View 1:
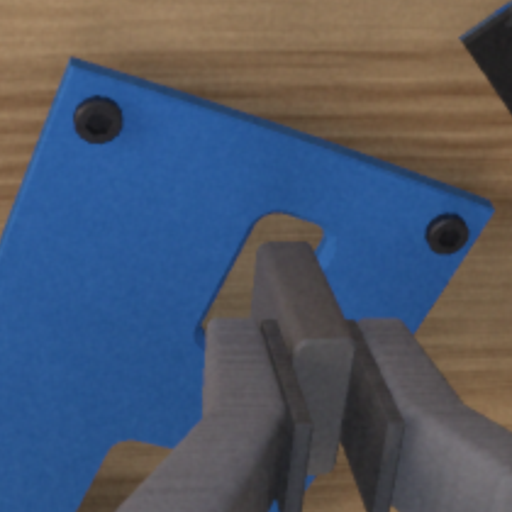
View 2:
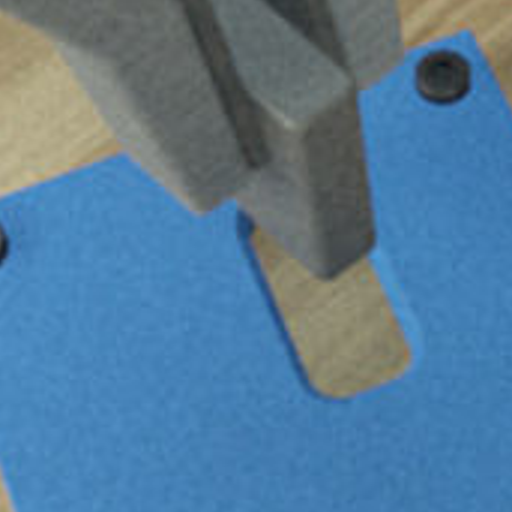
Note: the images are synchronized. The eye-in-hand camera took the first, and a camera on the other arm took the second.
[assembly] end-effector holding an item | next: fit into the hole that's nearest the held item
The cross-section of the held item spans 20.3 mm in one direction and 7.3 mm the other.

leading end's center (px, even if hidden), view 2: [287, 204]
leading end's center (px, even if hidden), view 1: [277, 306]

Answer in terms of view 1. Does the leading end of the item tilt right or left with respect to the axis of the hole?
left

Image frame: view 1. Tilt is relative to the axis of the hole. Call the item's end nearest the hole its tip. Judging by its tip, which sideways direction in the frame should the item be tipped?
Right

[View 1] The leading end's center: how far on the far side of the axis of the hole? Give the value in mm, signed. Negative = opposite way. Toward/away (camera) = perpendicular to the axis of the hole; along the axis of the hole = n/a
-4

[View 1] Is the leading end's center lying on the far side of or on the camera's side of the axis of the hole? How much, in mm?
4 mm to the camera's side
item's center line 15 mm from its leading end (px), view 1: [303, 375]
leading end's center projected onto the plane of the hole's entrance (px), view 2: [297, 256]

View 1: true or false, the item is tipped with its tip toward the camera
false
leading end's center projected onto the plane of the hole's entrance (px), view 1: [265, 263]
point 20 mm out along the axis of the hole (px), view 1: [288, 386]
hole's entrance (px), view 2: [328, 284]
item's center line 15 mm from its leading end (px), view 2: [264, 98]
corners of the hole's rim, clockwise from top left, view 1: [265, 212], [336, 235], [262, 360], [195, 342]
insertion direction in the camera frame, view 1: [-0.02, -0.64, 0.77]
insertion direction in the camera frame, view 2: [0.02, 0.34, 0.94]
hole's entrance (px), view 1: [264, 290]

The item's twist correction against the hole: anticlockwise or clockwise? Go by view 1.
The twist correction is clockwise.

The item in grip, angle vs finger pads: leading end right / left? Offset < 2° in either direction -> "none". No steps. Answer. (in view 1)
left

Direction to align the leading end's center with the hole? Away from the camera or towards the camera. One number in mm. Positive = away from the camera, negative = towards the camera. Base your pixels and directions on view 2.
-4

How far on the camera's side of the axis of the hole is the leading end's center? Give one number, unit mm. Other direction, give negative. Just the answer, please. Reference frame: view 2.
-4
